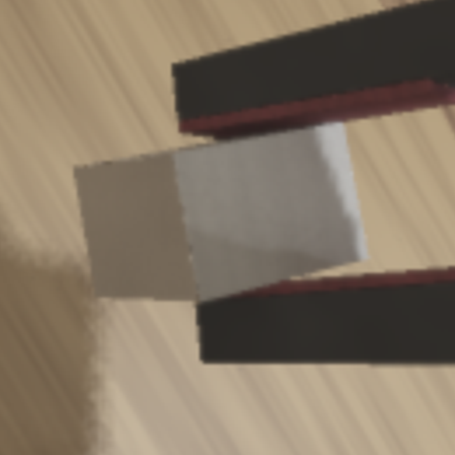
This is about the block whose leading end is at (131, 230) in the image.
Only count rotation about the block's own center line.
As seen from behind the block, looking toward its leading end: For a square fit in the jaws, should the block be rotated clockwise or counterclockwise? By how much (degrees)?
clockwise, 4°
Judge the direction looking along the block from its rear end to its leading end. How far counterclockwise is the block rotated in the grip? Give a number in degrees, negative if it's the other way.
4
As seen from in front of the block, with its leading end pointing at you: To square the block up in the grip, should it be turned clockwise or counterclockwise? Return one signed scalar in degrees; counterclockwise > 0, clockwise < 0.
4
